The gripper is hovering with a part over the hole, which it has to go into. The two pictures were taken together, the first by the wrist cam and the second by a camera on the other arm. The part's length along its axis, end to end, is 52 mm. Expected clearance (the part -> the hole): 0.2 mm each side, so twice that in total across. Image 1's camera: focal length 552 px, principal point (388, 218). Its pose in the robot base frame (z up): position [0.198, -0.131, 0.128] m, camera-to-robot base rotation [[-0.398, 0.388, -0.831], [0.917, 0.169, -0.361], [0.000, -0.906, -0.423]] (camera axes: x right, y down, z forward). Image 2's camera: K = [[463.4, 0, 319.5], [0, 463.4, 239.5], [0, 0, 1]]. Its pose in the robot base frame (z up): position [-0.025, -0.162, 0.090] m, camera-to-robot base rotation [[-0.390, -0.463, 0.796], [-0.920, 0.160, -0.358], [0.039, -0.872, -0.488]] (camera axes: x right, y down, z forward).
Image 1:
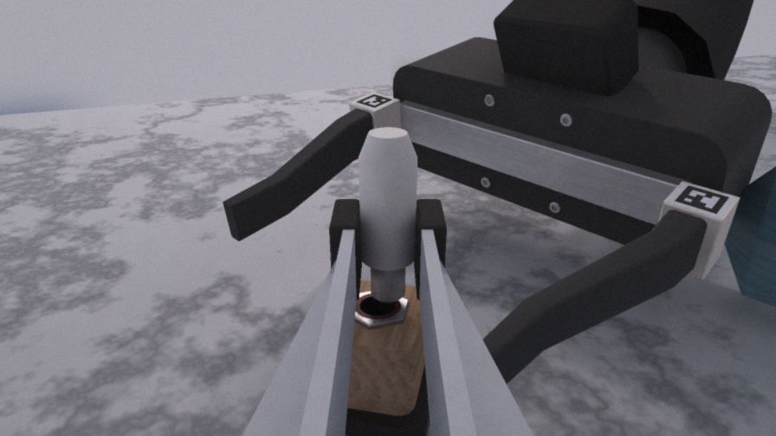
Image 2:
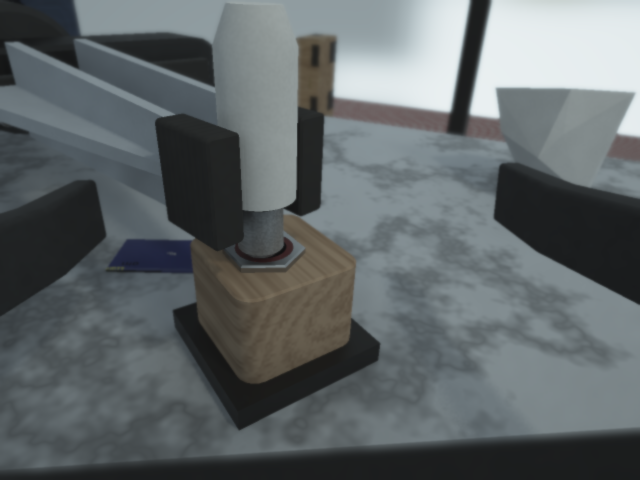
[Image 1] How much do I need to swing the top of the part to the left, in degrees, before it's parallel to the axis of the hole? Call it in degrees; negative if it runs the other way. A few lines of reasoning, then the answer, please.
Bottom at (388, 296)
50 mm back along its center line: (388, 139)
If it were straight, that would be at (388, 139)
The difference has a component of 0.0 px to the right
At about 3.71 px/mm, that's 0.0 / 3.71 = 0.0 mm
Its top leans asin(0.0 / 50) = 0° that way
Answer: 0
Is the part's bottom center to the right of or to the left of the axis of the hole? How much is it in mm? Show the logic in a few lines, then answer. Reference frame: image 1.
Bottom at (388, 296), hole at (377, 305)
Gap along the axis ≈ 1.5 mm
Pushed straight in, it lands at (388, 300)
Its miss has a component of 10.4 px to the right
Scale that way ≈ 3.26 px/mm
Offset = 10.4 / 3.26 = 3.2 mm
Answer: 3.2 mm right
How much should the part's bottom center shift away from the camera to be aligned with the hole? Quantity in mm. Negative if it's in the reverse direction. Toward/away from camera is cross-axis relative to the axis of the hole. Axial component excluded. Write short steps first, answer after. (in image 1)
Image 1: bottom at (388, 296), hole at (377, 305)
Image 2: bottom at (261, 249), hole at (264, 246)
Let g be the gap along the axis, d the offset away from image 1's camera, and s the offset to the right in image 1
s ≈ 3.2 mm
In image 1 it looks 2.7 mm out along the axis: 0.83 g + 0.56 d - 0.01 s = 2.7
In image 2 it looks -0.7 mm out along the axis: 0.86 g - 0.38 d - 0.33 s = -0.7
Solving: g = 1.6 mm, d = 2.6 mm
Answer: -2.6
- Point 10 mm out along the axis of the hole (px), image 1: (377, 277)
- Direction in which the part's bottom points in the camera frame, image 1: [0.00, 0.91, 0.42]
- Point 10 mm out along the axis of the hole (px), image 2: (263, 210)
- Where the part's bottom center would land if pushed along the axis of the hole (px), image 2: (261, 255)
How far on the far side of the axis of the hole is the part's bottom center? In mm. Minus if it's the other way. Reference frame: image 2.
-4.1
